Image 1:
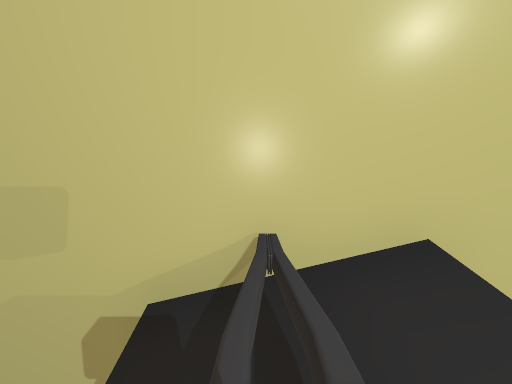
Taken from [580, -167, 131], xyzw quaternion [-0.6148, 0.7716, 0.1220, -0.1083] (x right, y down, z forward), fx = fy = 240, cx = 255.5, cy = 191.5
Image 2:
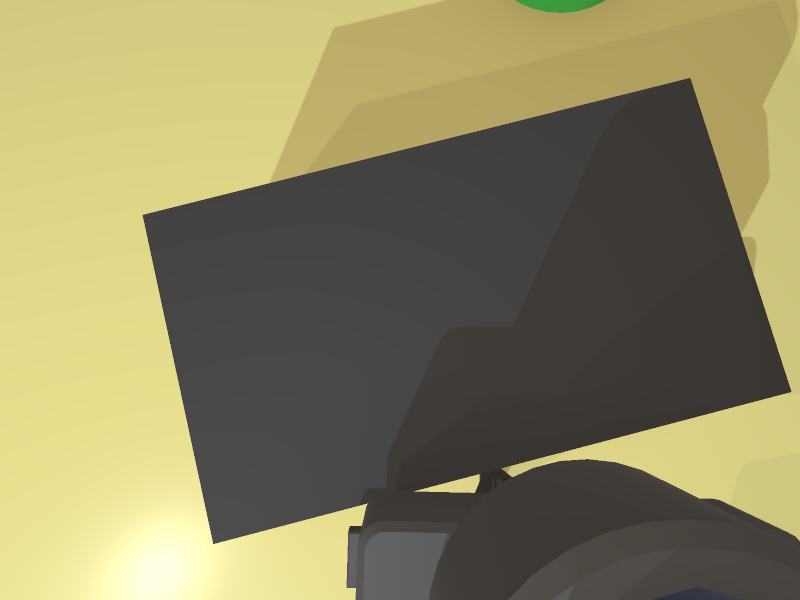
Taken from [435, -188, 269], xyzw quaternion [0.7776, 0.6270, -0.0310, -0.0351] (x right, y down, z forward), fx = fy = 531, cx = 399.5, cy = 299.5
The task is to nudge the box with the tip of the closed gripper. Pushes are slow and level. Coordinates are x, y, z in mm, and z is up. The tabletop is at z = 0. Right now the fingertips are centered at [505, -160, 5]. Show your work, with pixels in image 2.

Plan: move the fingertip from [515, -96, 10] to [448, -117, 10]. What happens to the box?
Center of mass: [448, 312]
Path: [626, 474] to [550, 344]
Looking along the push, its line passes 40 mm right of the center of mass.
Pushing on the right turns it counterclockwise.
Answer: It slides, and turns counterclockwise by about 15° (seen from above).
